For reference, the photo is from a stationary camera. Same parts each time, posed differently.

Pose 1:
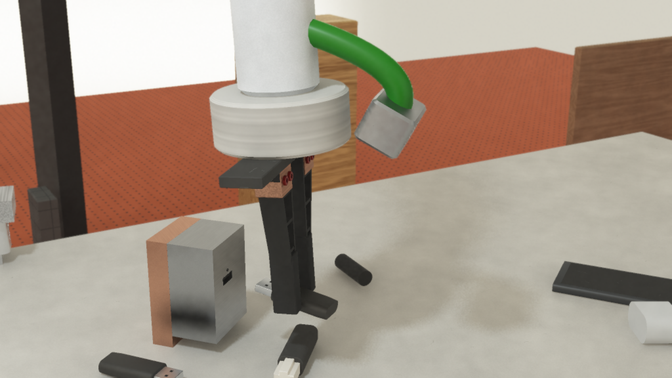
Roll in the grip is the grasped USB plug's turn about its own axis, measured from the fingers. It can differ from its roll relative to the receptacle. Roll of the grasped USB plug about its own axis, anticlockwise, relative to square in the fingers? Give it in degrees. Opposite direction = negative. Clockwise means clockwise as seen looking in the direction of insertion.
1
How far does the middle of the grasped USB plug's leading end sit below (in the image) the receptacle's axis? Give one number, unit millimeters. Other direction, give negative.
0.5
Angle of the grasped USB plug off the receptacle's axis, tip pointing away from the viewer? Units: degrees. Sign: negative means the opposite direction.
3
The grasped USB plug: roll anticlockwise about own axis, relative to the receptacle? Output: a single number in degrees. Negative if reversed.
0
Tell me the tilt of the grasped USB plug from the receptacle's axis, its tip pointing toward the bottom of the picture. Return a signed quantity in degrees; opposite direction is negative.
-10

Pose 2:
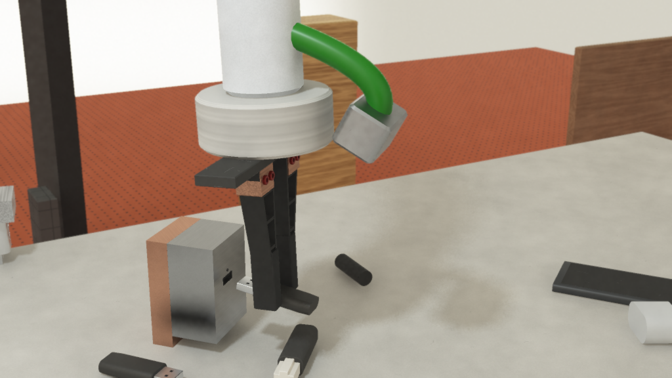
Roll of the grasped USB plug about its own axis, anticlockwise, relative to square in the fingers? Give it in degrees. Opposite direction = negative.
-3
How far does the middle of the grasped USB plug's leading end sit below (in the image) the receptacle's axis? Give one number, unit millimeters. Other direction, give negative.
1.3
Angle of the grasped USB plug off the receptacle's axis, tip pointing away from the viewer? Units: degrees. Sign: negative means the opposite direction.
-2
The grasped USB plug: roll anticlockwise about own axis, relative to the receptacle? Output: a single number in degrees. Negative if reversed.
-3
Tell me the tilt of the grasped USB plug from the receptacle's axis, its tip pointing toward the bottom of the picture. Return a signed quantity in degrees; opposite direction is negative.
-8

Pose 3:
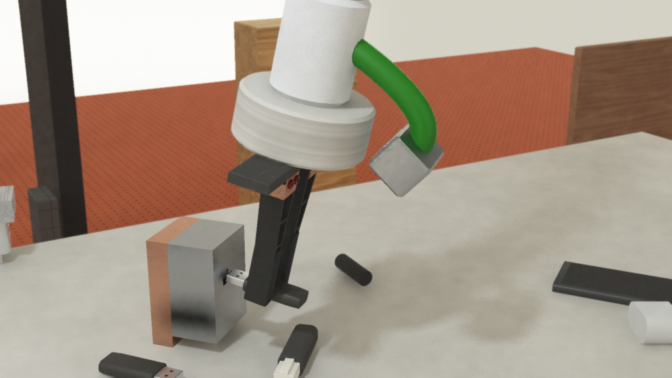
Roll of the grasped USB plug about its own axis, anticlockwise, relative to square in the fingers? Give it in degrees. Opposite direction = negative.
-4
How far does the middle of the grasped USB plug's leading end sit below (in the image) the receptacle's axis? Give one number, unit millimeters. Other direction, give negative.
-2.0
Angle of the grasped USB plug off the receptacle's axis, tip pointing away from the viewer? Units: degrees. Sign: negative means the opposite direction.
-4
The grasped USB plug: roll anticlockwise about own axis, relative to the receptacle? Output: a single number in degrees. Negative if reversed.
-4
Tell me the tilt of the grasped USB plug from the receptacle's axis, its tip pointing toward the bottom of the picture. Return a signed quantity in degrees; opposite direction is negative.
-9

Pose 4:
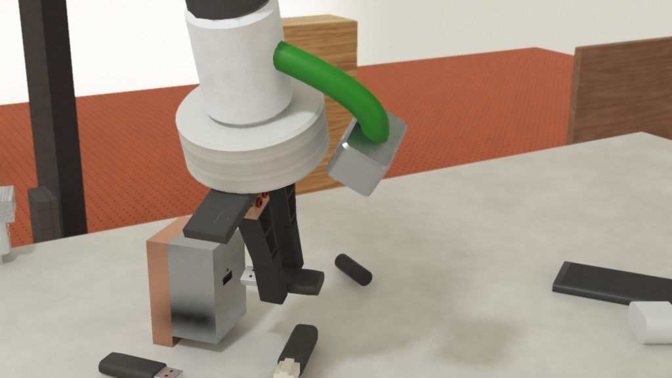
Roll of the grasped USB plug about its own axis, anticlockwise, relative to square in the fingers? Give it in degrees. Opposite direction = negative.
0
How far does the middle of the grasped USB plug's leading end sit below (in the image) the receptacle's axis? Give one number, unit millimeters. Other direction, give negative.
-3.4
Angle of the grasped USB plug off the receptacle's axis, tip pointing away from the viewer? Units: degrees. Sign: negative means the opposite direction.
-1
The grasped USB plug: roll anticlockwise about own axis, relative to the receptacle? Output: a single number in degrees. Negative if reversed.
20
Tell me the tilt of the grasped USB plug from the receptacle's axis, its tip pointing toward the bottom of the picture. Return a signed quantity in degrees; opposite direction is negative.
2

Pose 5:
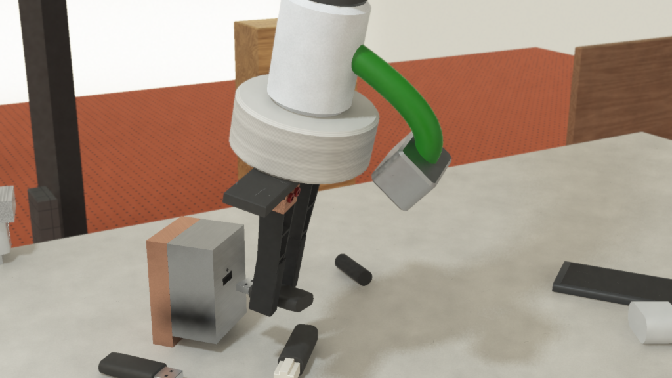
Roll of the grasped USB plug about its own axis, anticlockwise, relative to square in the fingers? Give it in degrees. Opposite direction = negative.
-4
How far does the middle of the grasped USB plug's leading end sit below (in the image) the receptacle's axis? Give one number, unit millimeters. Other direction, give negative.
1.9
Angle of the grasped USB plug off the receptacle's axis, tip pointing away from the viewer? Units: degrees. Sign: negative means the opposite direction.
18
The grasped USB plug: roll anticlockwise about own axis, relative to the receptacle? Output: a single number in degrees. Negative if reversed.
1
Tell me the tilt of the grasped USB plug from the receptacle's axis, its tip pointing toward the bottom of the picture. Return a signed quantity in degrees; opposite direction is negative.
-6
